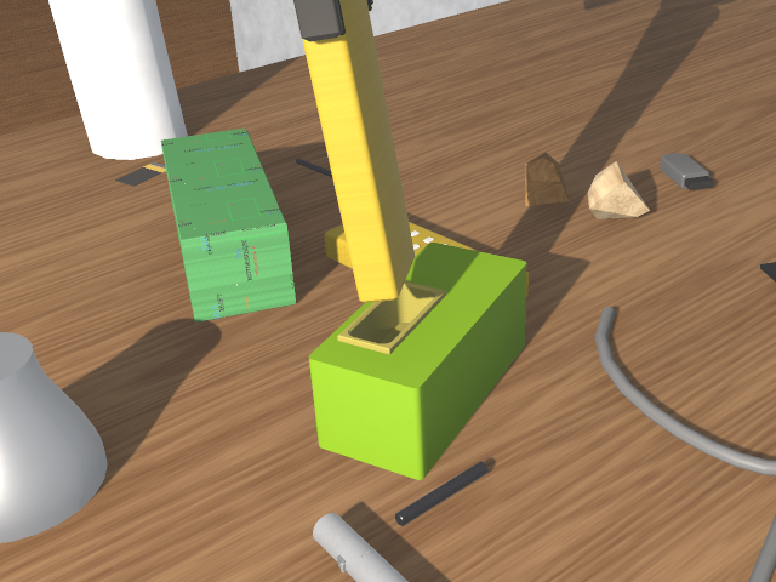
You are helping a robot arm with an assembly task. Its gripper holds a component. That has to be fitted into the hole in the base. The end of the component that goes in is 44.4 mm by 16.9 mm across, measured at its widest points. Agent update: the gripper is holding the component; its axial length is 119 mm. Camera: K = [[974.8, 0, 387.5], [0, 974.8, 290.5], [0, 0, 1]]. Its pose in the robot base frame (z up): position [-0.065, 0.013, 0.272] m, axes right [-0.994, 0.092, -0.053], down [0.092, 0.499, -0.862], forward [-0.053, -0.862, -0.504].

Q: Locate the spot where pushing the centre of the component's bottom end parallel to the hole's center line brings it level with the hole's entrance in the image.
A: (390, 311)
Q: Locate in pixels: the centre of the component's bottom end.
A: (388, 279)
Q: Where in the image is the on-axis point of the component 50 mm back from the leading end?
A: (366, 169)
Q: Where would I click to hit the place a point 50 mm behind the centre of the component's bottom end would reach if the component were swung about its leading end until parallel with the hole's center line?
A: (382, 171)
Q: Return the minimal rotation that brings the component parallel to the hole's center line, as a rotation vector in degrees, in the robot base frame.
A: [-7, -7, 0]
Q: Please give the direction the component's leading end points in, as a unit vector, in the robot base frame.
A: [-0.12, 0.11, -0.99]
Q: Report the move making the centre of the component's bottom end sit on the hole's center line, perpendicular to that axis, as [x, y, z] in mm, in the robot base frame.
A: [-1.2, 0.4, 0.0]
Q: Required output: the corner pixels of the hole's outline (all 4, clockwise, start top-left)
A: (346, 333), (399, 282), (438, 291), (387, 344)
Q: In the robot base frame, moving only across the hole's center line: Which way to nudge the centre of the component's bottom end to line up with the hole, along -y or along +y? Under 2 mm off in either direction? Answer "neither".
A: neither
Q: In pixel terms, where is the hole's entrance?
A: (393, 311)
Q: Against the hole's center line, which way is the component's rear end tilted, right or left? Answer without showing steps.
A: Left
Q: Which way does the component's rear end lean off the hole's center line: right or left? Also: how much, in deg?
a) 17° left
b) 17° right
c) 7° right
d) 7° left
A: d
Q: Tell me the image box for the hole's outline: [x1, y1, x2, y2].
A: [346, 282, 438, 344]
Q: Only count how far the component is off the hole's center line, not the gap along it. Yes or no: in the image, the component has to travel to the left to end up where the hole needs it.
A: No
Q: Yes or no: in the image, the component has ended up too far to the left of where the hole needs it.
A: Yes
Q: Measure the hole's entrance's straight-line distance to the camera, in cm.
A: 42.6 cm
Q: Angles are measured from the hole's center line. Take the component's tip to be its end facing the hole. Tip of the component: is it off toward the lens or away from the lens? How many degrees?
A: Toward the lens, 6°
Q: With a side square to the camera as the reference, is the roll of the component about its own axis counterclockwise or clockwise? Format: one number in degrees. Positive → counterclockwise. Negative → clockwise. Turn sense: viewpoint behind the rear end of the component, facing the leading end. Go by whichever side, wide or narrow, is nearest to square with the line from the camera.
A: -16
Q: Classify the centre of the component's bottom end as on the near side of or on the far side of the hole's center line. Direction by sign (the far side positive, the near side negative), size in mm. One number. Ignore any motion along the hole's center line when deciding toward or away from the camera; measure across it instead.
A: 0
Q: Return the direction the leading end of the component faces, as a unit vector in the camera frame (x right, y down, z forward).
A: [0.18, 0.90, 0.41]
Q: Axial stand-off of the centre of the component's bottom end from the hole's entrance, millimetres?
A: 16 mm
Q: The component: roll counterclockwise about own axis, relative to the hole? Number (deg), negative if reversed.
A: 19
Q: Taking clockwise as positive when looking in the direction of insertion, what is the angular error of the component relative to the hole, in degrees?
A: -19°
